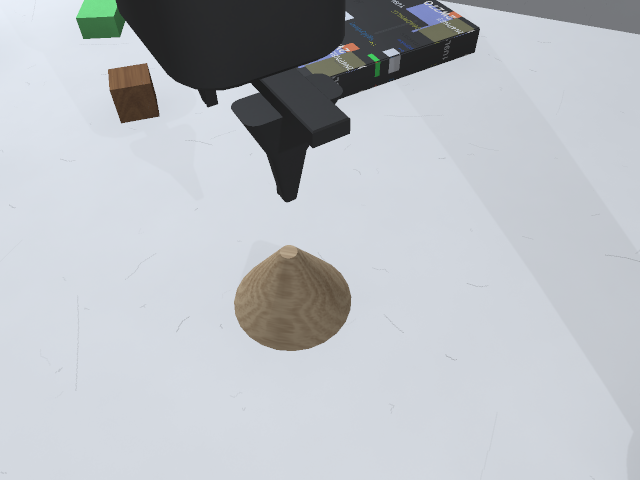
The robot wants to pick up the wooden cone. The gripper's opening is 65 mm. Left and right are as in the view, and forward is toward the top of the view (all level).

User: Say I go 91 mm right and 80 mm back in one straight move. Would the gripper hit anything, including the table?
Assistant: No
